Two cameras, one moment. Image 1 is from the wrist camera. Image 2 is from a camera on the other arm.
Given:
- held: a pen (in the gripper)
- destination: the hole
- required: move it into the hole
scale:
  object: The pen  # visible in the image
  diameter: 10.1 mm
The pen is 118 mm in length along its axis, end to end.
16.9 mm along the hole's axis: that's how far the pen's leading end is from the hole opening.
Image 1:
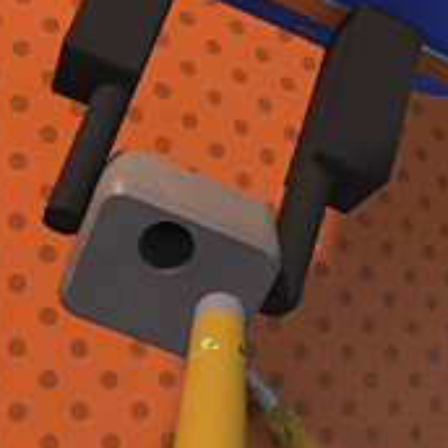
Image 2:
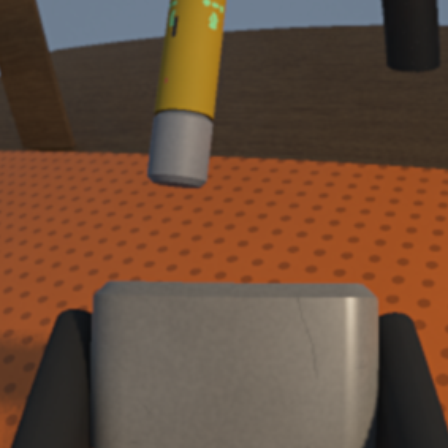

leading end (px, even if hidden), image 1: [219, 315]
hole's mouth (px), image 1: [166, 247]
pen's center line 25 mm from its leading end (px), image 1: [216, 361]
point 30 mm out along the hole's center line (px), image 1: [158, 312]
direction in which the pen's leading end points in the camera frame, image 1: [0.06, -0.39, 0.92]
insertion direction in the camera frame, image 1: [0.04, -0.53, 0.85]
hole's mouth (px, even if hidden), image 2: [256, 286]
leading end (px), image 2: [176, 184]
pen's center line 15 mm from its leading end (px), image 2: [185, 98]
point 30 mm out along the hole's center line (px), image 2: [256, 108]
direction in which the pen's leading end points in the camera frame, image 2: [-0.10, 0.99, -0.06]
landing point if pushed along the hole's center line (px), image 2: [173, 286]
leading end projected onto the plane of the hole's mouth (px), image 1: [219, 278]
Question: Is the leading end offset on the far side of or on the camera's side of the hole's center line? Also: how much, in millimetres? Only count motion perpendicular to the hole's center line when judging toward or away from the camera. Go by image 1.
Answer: 6.7 mm to the far side
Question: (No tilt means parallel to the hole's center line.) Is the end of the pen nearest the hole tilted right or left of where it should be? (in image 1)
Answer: right
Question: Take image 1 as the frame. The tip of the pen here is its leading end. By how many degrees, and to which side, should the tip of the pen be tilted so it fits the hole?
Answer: 2° to the left
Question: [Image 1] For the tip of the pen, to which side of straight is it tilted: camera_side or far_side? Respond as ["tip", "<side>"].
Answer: ["tip", "far_side"]
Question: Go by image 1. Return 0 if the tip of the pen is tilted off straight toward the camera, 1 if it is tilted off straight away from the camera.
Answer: 1
